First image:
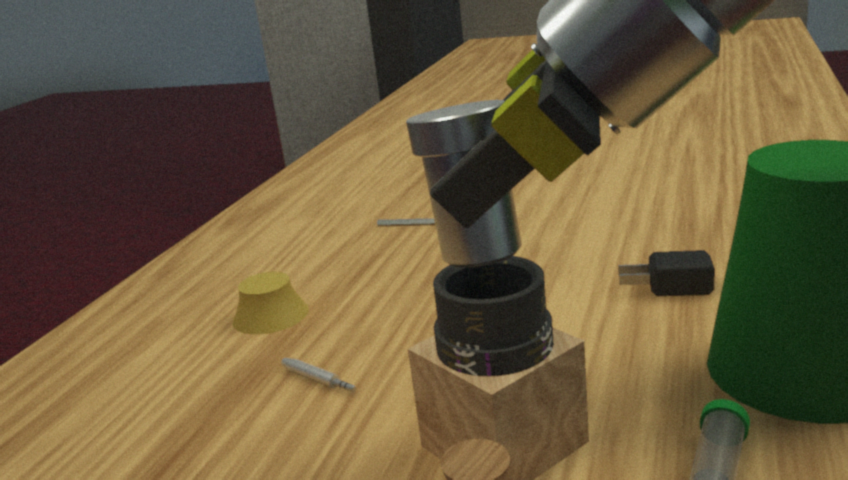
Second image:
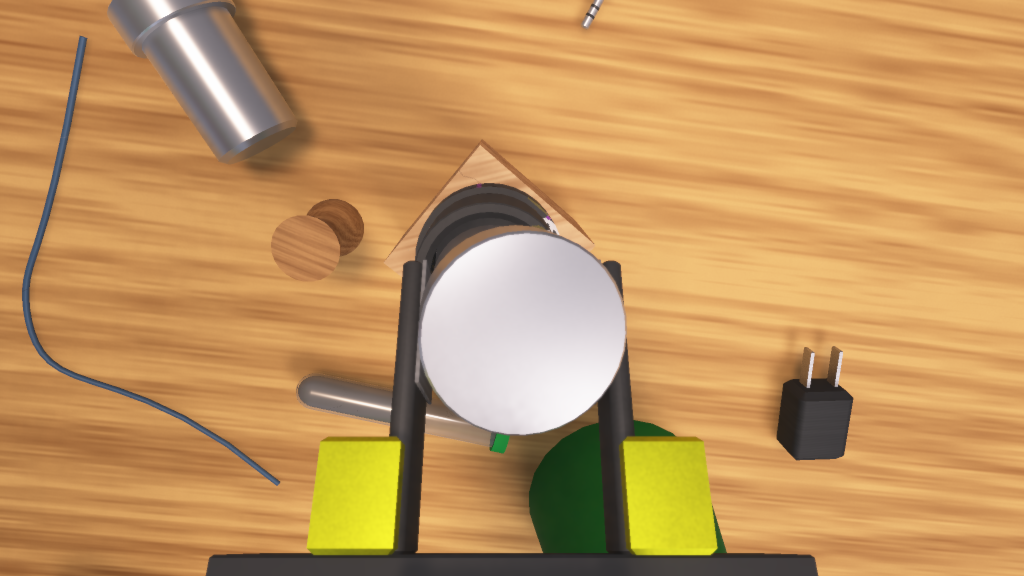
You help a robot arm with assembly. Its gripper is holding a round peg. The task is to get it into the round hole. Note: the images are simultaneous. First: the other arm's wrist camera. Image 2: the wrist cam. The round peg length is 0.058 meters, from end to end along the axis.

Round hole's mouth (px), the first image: [488, 276]
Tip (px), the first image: [482, 255]
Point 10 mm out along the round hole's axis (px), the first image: [485, 253]
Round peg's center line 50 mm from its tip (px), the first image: [459, 130]
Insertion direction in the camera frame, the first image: [0.12, 0.92, 0.38]
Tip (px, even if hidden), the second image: [490, 282]
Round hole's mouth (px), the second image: [489, 278]
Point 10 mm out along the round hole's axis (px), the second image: [489, 288]
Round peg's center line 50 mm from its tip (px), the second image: [518, 326]
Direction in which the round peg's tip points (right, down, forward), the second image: [-0.15, -0.18, 0.97]
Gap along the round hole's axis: 9.4 mm
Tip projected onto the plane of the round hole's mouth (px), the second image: [490, 273]
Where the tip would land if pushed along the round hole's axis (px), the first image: [484, 276]

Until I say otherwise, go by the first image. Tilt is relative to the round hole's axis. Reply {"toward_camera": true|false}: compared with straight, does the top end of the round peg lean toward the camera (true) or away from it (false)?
{"toward_camera": false}

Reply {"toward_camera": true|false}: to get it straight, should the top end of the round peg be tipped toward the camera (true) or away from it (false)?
{"toward_camera": true}

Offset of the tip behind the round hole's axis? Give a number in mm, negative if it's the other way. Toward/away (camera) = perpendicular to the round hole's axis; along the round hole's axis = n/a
0.3

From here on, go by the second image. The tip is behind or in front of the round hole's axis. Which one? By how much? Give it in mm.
In front, 1.4 mm

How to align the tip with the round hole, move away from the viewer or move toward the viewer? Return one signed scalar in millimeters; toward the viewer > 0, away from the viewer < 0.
-1.4
